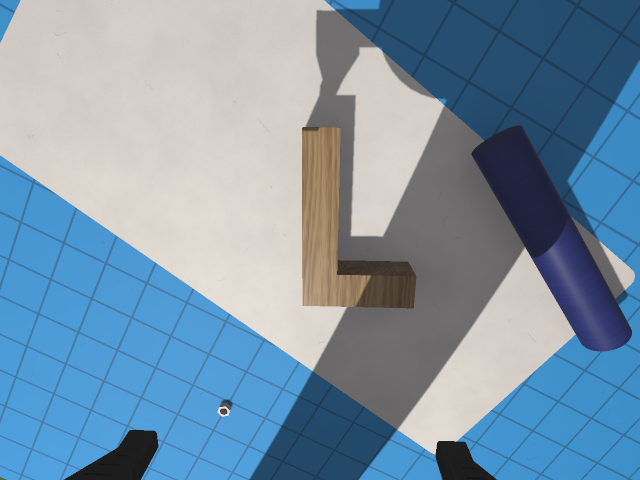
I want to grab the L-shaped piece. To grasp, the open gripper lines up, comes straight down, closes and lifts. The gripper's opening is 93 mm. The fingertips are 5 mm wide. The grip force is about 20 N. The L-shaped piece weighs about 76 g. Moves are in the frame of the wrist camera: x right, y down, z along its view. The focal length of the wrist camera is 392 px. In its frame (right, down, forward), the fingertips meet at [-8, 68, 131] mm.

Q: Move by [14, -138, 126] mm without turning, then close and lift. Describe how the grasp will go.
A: It's held firmly, and lifts cleanly.
